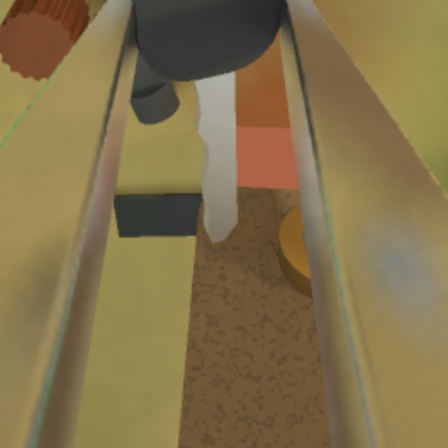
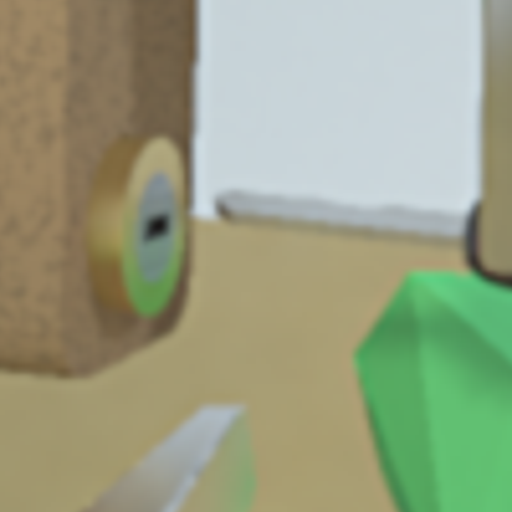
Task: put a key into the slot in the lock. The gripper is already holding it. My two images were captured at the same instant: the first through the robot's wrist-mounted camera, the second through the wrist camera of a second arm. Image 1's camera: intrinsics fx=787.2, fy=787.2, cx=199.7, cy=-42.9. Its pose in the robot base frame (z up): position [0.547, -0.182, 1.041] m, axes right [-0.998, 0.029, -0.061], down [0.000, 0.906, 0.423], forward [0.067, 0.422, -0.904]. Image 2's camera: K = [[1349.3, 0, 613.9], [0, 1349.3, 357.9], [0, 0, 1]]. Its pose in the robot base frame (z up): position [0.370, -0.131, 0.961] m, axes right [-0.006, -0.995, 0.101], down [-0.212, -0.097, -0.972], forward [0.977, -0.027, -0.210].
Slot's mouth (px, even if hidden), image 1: [340, 240]
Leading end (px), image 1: [216, 237]
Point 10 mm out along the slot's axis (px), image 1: [345, 195]
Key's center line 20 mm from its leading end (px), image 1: [213, 143]
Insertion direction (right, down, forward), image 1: [-0.01, 0.91, 0.42]
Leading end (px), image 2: [216, 201]
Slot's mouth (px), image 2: [156, 227]
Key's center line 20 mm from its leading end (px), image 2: [364, 218]
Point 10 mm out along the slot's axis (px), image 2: [239, 236]
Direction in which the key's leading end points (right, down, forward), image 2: [-0.99, -0.11, -0.04]
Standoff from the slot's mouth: 0.2 mm
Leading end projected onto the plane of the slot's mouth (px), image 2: [214, 201]
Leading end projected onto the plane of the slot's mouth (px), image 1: [216, 238]
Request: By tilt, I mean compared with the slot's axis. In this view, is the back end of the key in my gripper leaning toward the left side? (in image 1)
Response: Yes
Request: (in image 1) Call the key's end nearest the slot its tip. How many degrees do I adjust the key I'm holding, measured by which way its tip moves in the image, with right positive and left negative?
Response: -3°
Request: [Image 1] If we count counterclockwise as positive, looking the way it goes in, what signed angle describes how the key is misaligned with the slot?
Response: 24°
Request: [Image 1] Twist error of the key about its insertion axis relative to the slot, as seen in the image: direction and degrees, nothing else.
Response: counterclockwise 24°
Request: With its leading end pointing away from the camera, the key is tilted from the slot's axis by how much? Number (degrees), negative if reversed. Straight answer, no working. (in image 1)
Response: -1
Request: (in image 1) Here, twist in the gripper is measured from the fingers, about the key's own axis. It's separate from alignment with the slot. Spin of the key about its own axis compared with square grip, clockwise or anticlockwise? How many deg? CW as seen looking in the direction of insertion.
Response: Anticlockwise, 21 deg
